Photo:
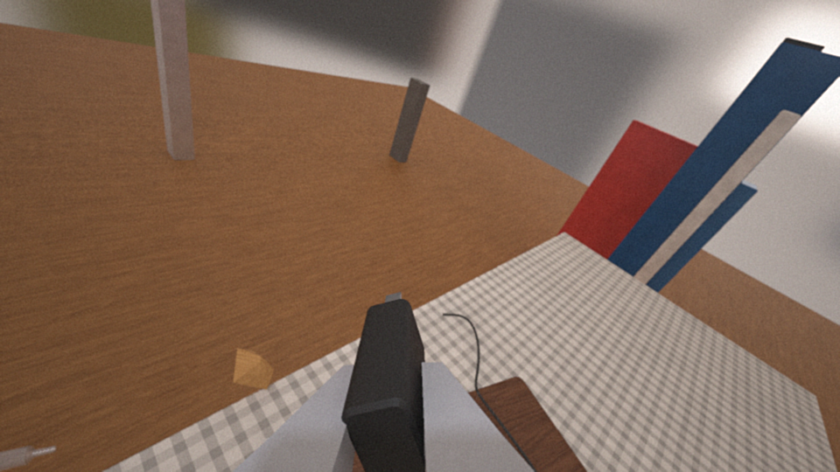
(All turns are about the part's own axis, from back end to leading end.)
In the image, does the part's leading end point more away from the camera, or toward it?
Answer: away

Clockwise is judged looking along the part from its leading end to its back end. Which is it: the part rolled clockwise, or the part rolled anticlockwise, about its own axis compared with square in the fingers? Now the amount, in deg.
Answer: clockwise, 14°
